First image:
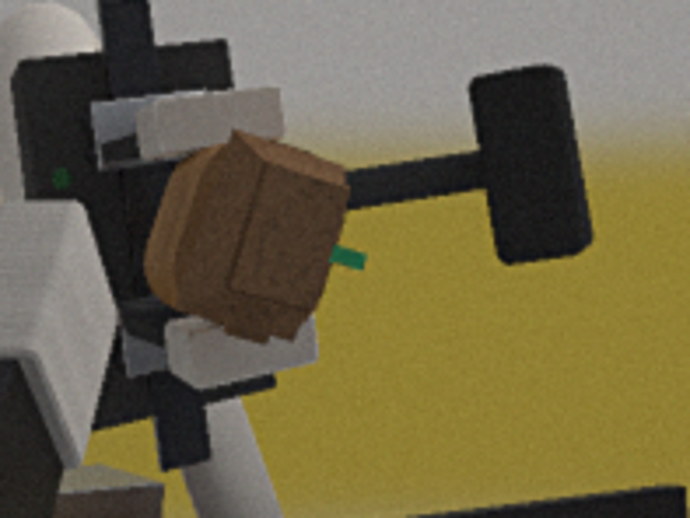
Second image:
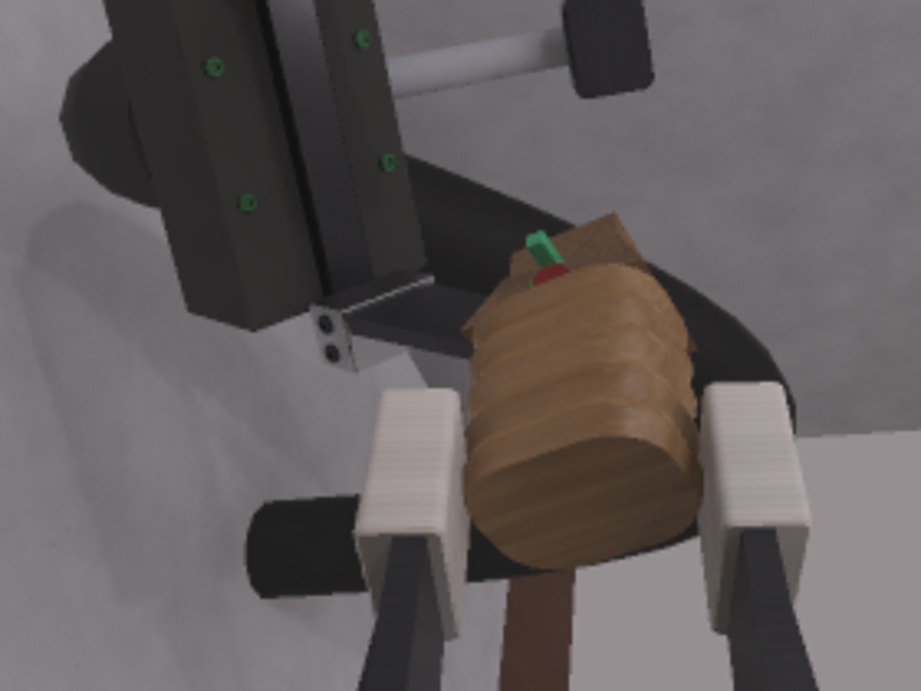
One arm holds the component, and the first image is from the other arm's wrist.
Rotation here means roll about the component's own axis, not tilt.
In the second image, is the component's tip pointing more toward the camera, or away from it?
Away
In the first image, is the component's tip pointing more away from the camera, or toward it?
Toward
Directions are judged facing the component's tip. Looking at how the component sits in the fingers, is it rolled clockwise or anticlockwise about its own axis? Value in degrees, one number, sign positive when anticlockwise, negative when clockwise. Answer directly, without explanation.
-26.3
